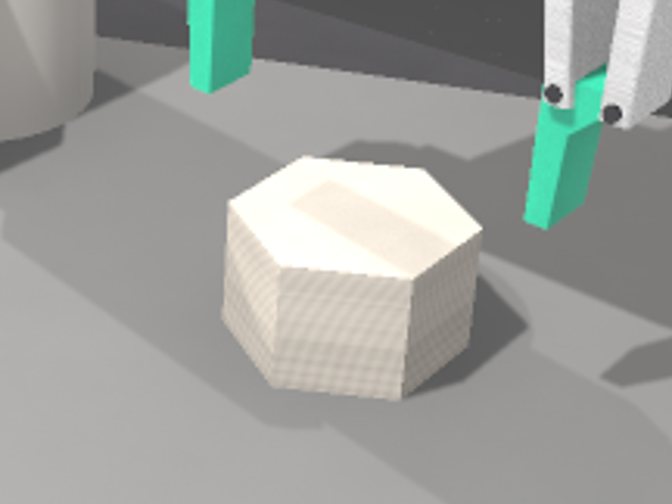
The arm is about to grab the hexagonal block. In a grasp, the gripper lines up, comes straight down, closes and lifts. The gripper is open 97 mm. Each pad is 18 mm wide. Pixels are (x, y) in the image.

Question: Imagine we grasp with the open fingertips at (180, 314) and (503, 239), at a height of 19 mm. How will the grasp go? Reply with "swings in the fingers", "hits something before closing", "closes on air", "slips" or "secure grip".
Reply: secure grip
